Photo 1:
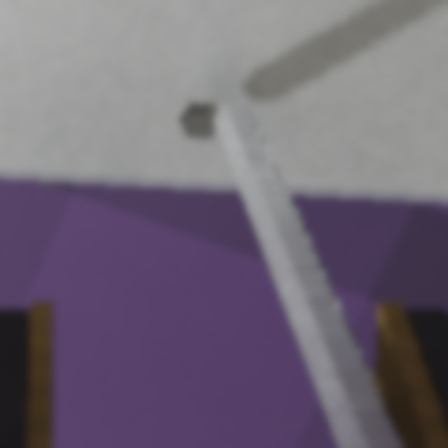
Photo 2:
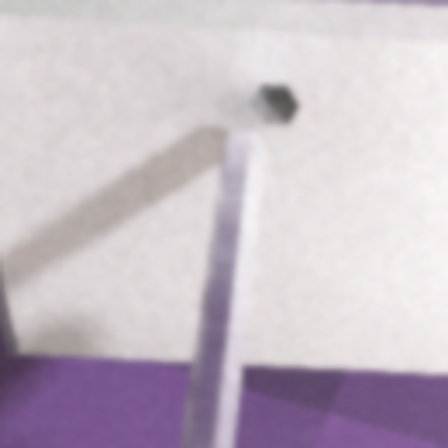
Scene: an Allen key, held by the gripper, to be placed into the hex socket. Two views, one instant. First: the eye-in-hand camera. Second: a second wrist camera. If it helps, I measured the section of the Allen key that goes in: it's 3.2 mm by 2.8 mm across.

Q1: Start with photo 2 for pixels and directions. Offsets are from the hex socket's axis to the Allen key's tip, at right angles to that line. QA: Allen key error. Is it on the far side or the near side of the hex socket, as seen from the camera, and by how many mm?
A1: Far side, 2 mm

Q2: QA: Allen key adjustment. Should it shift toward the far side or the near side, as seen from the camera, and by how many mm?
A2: Near side, 2 mm

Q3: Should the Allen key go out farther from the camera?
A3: No

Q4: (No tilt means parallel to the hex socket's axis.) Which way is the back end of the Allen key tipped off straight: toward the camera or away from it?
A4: The back end is tipped away from the camera.

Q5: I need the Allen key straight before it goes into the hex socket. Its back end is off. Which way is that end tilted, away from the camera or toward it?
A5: Away from the camera.

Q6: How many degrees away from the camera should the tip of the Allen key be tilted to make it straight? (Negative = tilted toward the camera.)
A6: 6°

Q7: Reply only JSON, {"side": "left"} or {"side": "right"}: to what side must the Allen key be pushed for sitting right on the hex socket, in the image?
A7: {"side": "right"}

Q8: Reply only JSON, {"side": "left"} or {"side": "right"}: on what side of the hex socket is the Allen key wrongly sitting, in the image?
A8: {"side": "left"}

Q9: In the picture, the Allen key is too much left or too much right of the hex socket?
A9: Too much left
